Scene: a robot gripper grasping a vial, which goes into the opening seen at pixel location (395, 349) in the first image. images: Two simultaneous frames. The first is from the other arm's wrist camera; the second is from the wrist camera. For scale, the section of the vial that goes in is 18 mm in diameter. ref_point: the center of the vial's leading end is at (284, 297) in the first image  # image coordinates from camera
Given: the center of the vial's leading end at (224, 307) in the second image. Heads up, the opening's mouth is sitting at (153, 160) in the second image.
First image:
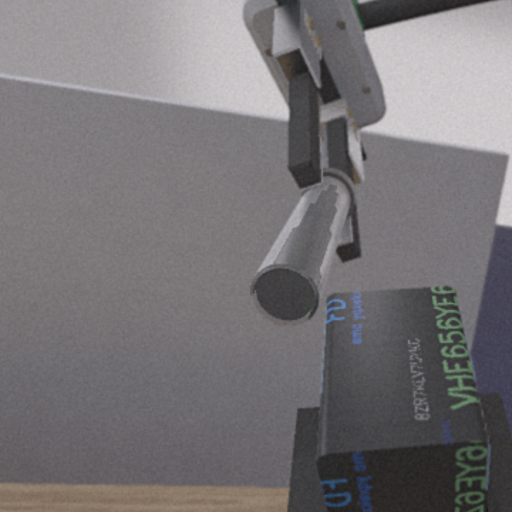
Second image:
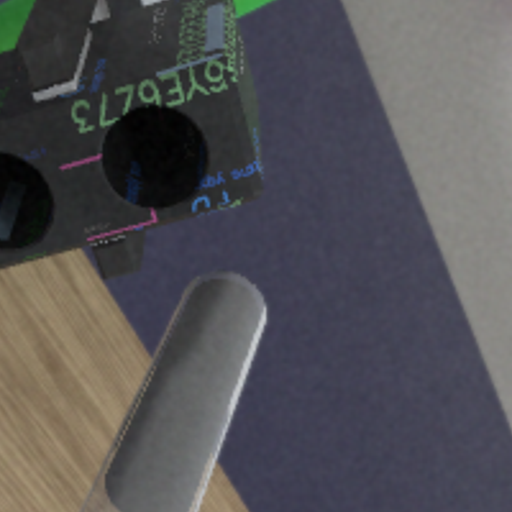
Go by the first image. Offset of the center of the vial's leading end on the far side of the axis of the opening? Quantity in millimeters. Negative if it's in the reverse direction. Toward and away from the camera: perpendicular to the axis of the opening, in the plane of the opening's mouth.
-3.3

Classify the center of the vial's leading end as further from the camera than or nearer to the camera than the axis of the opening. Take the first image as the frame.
nearer

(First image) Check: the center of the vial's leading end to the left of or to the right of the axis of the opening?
left

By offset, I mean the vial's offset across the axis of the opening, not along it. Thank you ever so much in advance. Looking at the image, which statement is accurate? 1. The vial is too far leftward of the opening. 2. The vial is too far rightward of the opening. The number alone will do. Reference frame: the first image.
1

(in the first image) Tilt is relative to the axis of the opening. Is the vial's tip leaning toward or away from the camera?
It's leaning toward the camera.

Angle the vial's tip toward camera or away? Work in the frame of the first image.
away
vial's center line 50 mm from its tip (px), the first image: (310, 238)
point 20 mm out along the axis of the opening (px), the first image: (391, 304)
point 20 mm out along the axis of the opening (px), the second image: (148, 203)
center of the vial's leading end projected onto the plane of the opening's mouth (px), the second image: (225, 270)
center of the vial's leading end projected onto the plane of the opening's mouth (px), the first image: (278, 334)

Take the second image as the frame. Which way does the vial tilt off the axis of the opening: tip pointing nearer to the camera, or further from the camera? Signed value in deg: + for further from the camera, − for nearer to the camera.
-1

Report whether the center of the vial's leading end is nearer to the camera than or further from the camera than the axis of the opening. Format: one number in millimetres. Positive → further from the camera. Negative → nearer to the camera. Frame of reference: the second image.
24.0

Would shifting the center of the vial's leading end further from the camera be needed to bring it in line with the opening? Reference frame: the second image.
no

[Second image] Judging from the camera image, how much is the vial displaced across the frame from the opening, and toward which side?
16.3 mm toward the right

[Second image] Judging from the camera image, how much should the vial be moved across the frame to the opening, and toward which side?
16.3 mm toward the left
